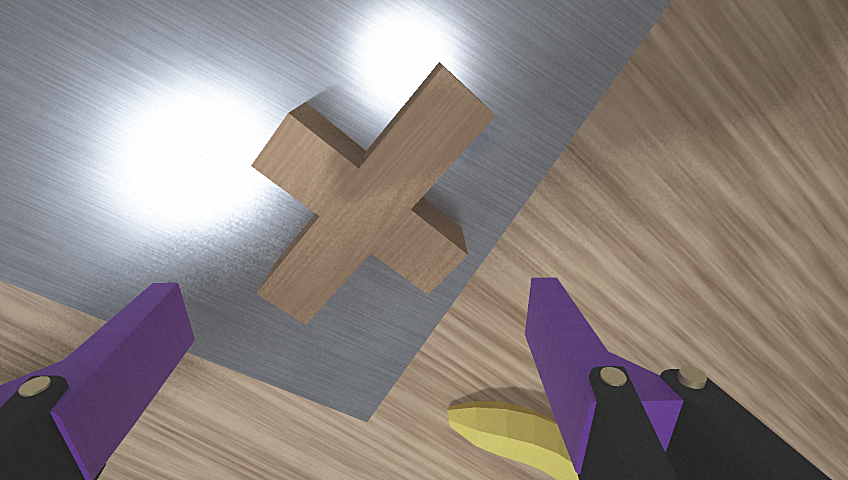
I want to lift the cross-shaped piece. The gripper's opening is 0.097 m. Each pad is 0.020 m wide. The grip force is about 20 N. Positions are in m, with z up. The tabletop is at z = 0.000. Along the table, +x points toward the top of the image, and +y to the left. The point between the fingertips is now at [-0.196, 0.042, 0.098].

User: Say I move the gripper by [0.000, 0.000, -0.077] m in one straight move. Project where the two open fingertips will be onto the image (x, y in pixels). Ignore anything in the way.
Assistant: [270, 210] and [487, 208]

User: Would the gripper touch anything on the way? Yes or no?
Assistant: No

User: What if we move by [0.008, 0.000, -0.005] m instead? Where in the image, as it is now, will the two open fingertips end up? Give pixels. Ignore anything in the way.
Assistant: [189, 278] and [526, 273]

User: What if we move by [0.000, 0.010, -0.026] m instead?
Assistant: [194, 268] and [481, 264]

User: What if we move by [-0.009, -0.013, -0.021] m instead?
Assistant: [260, 297] and [548, 293]
